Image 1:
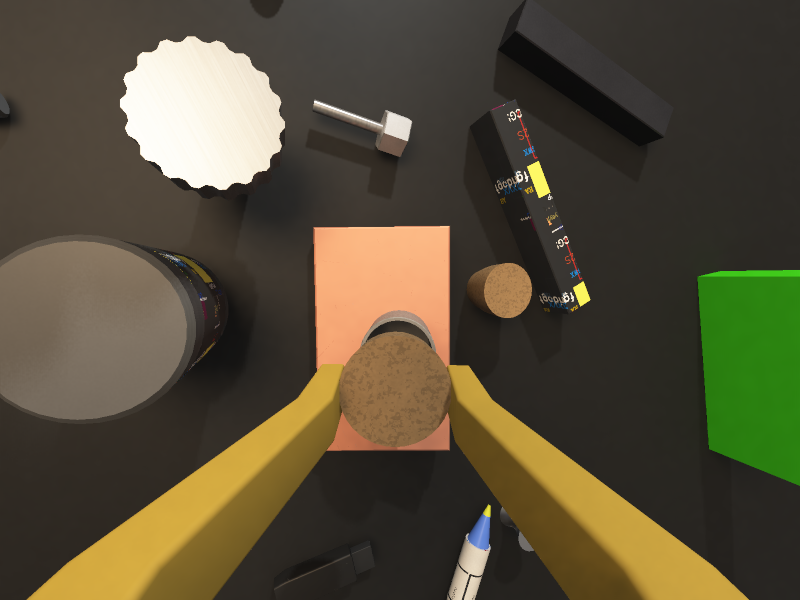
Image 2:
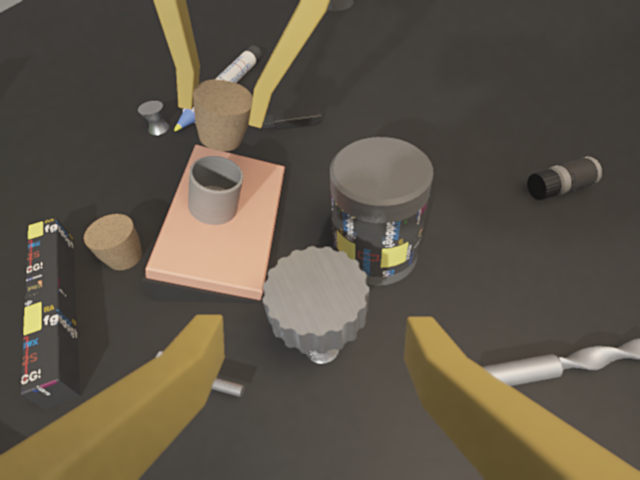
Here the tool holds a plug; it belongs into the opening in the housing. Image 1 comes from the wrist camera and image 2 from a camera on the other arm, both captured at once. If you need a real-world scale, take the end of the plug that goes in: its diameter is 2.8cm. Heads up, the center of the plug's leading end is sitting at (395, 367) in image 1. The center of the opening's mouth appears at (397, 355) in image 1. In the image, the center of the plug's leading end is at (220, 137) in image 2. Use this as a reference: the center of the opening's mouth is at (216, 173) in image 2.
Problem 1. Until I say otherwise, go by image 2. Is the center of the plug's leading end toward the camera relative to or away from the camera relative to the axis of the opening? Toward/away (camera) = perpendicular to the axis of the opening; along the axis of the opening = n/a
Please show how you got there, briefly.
Image 2: leading end at (220, 137), opening at (216, 173)
Image 1: leading end at (395, 367), opening at (397, 355)
Let g be the gap along the axis, d the offset away from image 2's camera, and s the offset to the right in image 2
s ≈ -0.2 mm
In image 2 it looks 19.6 mm out along the axis: 0.72 g + 0.69 d = 19.6
In image 1 it looks 4.1 mm out along the axis: 0.22 g + 0.95 d + 0.23 s = 4.1
Solving: g = 29.6 mm, d = -2.5 mm
Answer: Toward
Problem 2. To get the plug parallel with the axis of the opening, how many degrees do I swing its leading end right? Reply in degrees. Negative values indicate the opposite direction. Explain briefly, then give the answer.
Leading end at (220, 137)
20 mm back along its center line: (222, 106)
If it were straight, that would be at (223, 106)
The difference has a component of 1.0 px left
At about 2.02 px/mm, that's 1.0 / 2.02 = 0.5 mm
Its rear end leans asin(0.5 / 20) = 1° that way, so its leading end points right
Answer: -1
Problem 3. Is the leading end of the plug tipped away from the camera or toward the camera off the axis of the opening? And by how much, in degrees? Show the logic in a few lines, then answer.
Leading end at (220, 137)
20 mm back along its center line: (222, 106)
If it were straight, that would be at (223, 106)
The difference has a component of 0.0 px toward the camera
At about 1.17 px/mm, that's 0.0 / 1.17 = 0.0 mm
Its rear end leans asin(0.0 / 20) = 0° that way
Answer: 0°
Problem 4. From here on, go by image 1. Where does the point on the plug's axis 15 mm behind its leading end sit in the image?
(395, 380)
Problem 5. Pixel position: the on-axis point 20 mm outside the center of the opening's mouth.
(396, 367)
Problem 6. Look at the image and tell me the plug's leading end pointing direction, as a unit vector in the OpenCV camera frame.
[-0.01, -0.06, 1.00]
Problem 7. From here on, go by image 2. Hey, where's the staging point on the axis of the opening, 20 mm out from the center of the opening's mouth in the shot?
(219, 147)
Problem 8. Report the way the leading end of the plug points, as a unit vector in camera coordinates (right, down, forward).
[-0.24, 0.61, 0.76]
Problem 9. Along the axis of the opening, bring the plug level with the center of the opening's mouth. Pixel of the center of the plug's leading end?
(216, 175)
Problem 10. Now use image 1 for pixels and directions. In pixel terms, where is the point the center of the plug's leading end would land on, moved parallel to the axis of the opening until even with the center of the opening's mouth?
(397, 349)
